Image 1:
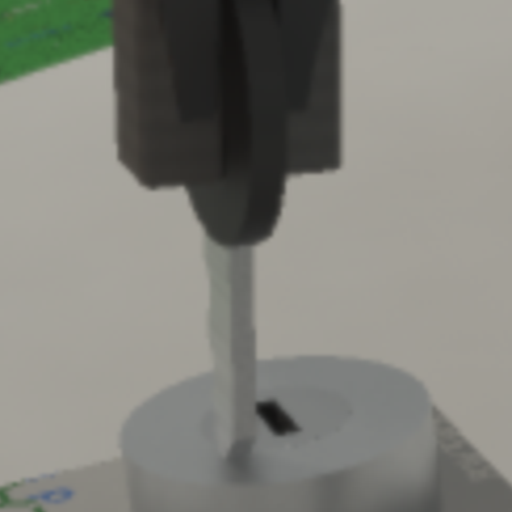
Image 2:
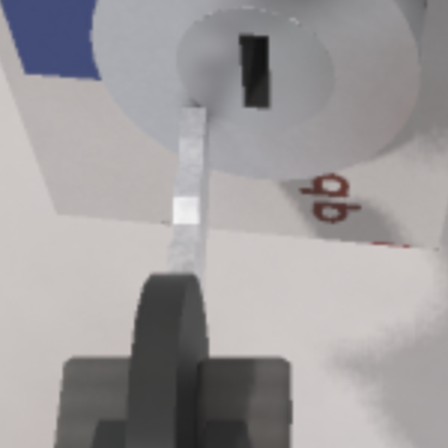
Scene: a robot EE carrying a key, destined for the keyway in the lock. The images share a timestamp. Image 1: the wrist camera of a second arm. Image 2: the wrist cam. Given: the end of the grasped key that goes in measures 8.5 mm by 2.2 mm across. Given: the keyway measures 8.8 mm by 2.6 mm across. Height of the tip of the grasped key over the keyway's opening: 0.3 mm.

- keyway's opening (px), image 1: (275, 418)
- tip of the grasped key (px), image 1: (233, 452)
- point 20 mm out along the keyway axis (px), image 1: (247, 217)
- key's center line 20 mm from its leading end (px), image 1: (227, 244)
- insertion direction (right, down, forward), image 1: [0.09, 0.87, 0.48]
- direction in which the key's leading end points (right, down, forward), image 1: [-0.02, 0.89, 0.45]
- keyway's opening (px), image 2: (255, 72)
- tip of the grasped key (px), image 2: (196, 117)
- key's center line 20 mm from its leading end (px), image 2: (185, 294)
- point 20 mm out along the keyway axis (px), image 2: (223, 256)
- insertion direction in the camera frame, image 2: [0.11, -0.90, 0.42]
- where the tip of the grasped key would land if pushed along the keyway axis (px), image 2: (196, 115)
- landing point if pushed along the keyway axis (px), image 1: (233, 455)
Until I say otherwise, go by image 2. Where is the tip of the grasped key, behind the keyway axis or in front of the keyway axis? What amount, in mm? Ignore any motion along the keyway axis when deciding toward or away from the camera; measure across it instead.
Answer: 7.2 mm behind
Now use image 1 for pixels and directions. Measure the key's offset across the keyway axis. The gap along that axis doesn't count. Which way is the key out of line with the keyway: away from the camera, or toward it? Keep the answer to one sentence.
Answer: It is out of line toward the camera.
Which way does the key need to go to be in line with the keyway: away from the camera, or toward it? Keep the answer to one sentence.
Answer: It needs to go away from the camera.
